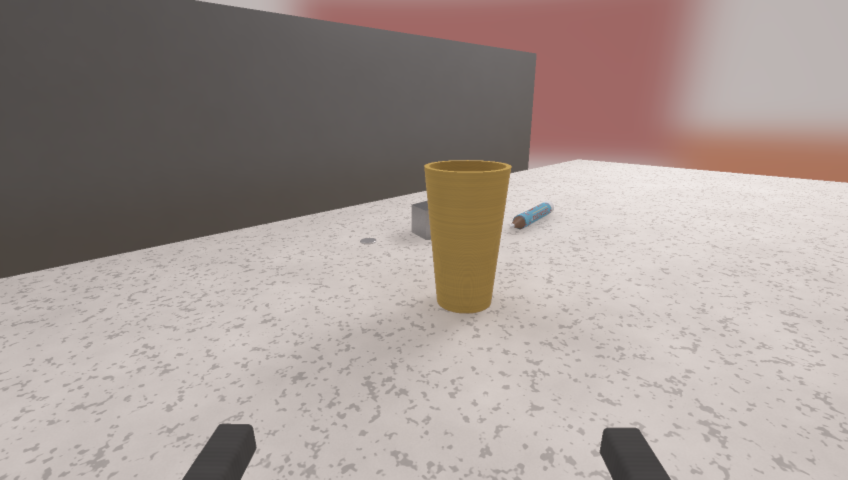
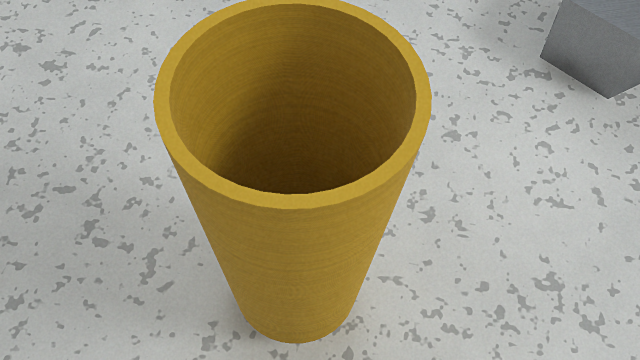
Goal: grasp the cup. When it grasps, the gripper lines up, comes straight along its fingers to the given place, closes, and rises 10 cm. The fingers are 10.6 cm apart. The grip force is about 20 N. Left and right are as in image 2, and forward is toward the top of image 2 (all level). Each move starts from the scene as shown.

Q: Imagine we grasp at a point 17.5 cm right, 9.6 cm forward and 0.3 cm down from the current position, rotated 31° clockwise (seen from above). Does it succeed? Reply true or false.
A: true

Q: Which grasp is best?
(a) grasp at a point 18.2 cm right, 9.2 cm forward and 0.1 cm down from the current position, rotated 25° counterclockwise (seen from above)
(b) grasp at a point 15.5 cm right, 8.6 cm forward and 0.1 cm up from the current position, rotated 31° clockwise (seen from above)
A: (a)

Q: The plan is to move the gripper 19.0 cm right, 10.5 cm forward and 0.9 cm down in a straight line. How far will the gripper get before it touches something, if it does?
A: All the way

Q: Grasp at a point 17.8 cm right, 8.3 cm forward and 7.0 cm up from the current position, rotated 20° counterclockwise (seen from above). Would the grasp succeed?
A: No

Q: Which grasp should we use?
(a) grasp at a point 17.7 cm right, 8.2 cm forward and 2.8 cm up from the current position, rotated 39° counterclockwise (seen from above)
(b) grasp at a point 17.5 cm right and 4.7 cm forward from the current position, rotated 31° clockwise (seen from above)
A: (a)

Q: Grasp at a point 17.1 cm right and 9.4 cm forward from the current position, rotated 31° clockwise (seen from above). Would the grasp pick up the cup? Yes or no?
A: Yes

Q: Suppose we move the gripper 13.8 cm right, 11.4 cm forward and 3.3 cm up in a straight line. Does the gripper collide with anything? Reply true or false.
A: true

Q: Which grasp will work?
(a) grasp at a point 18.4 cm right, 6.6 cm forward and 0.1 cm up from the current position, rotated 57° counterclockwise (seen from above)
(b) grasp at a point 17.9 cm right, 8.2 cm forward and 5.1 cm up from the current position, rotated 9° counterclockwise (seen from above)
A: (b)
